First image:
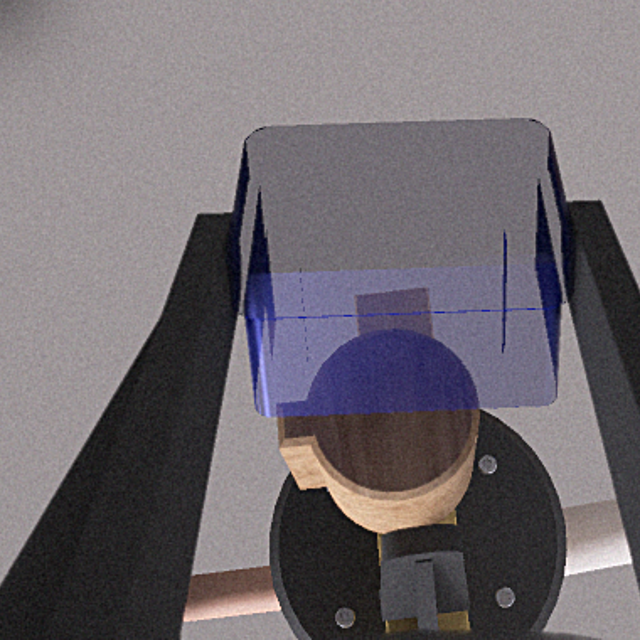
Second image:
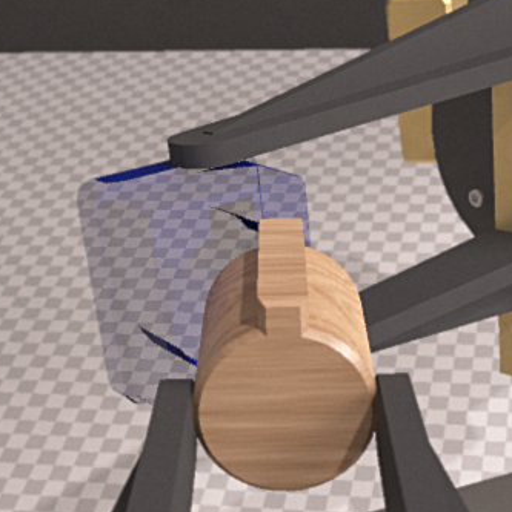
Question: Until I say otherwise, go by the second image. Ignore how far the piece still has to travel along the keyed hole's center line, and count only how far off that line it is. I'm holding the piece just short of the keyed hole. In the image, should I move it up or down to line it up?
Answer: down
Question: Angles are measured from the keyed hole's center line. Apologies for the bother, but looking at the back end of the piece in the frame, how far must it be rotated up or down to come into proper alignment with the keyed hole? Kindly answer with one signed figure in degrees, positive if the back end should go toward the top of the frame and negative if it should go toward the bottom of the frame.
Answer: +20°
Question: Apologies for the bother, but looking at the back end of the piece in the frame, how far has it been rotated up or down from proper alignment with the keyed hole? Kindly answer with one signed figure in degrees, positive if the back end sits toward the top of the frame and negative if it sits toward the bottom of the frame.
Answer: -20°
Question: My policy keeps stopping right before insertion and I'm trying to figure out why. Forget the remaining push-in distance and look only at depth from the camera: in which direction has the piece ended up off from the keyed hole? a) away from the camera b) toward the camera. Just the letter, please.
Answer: b
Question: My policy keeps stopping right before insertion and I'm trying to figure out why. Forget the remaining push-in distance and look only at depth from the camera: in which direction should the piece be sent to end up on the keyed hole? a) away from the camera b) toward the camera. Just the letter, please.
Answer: a
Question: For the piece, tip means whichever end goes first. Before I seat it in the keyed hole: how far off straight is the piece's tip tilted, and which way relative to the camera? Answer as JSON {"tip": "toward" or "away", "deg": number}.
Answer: {"tip": "away", "deg": 28}
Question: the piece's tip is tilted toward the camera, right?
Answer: no
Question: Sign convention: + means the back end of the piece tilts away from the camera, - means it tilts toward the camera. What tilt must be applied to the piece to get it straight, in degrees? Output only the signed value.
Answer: +28
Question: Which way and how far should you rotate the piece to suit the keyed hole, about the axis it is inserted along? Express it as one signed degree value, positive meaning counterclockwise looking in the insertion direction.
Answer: +4°
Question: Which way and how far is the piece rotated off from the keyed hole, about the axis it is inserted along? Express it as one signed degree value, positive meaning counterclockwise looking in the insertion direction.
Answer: -4°
